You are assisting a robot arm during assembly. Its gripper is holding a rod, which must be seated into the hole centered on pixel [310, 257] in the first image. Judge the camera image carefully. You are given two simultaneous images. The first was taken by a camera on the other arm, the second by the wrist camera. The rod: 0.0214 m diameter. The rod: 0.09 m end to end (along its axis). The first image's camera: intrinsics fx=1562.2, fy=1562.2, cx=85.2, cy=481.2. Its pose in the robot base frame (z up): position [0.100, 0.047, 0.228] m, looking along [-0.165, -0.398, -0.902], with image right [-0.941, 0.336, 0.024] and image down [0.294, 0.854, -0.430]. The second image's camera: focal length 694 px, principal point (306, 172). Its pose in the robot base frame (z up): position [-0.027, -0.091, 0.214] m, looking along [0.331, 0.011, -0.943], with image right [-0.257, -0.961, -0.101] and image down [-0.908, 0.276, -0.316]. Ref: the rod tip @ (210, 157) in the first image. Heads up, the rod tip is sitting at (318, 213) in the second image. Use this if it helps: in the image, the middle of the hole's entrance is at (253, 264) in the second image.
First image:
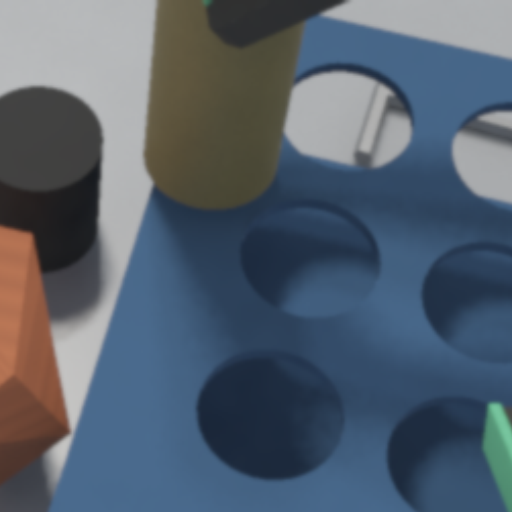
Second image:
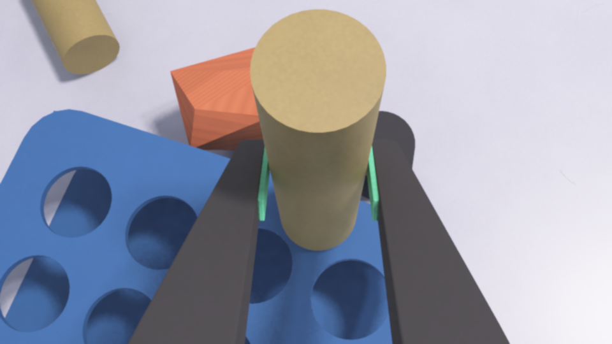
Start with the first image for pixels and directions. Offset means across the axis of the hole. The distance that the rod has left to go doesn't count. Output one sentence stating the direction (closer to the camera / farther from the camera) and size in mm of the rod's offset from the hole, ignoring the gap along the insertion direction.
The rod is 13 mm farther from the camera.
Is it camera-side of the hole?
No.
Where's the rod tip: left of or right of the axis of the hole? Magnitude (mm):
Left, 19 mm
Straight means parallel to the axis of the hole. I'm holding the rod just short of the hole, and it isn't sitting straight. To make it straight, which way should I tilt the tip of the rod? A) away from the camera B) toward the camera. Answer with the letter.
A
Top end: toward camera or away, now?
away
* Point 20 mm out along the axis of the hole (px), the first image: (331, 179)
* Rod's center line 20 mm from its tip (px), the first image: (223, 64)
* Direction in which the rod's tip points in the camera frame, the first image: [-0.03, 0.51, 0.86]
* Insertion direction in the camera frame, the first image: [-0.02, 0.43, 0.90]
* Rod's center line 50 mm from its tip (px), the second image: (318, 153)
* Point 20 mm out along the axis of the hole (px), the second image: (239, 249)
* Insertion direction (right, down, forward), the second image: [0.10, 0.32, 0.94]
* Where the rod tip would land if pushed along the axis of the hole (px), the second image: (318, 215)
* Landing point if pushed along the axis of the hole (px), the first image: (209, 165)
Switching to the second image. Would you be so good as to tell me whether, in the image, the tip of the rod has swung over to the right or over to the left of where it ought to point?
It has swung 5° over to the left.
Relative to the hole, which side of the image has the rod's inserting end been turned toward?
Left
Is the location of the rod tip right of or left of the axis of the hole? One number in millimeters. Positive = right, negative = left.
18
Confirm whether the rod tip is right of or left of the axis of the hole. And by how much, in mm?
Right, 18 mm
